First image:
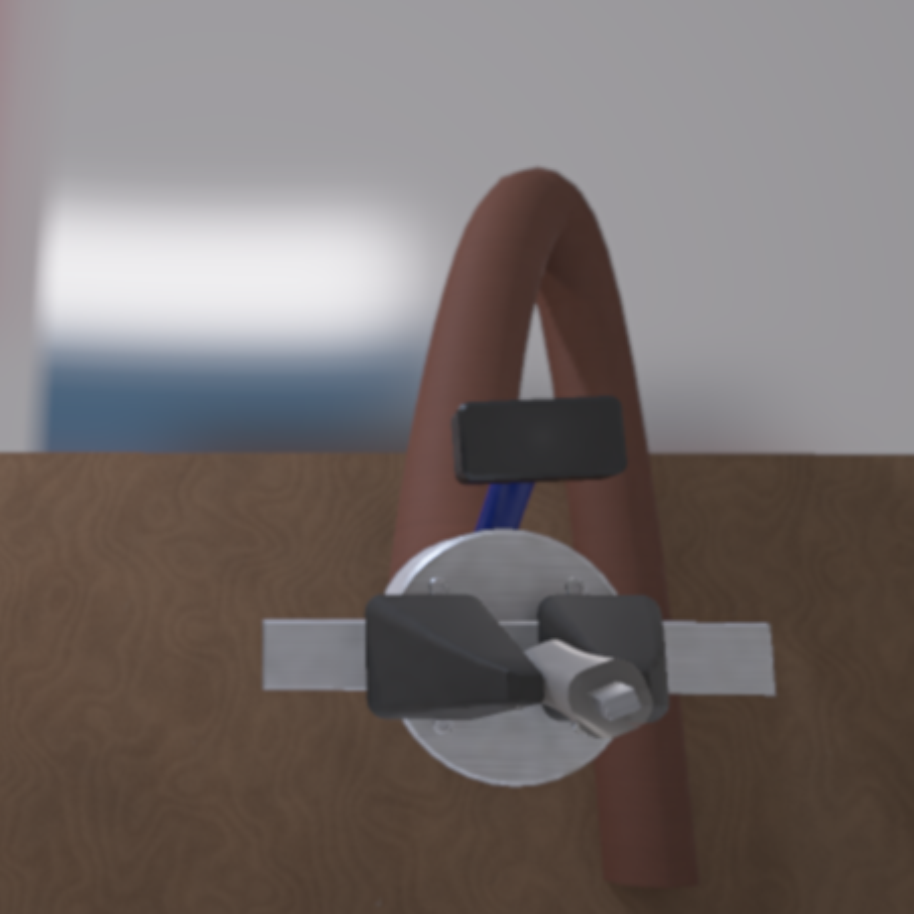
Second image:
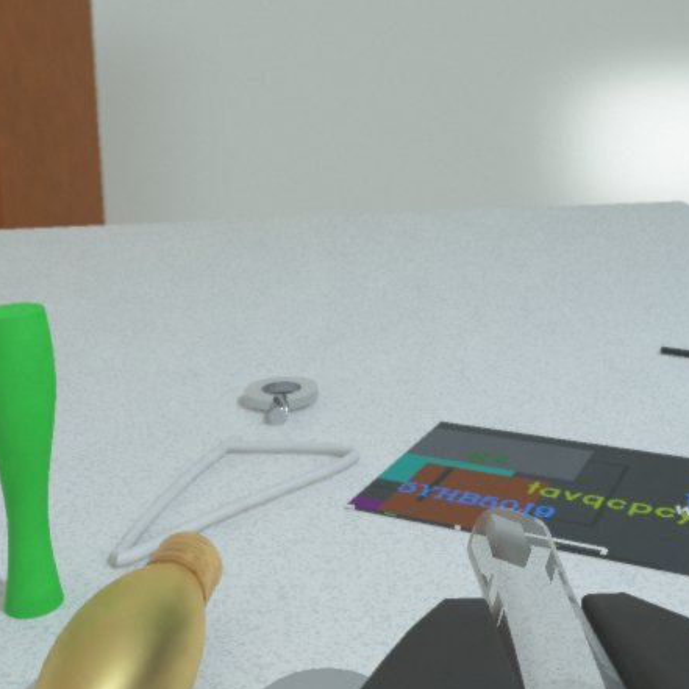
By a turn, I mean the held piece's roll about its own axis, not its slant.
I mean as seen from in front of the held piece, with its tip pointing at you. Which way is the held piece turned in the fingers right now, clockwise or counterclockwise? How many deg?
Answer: counterclockwise, 22°
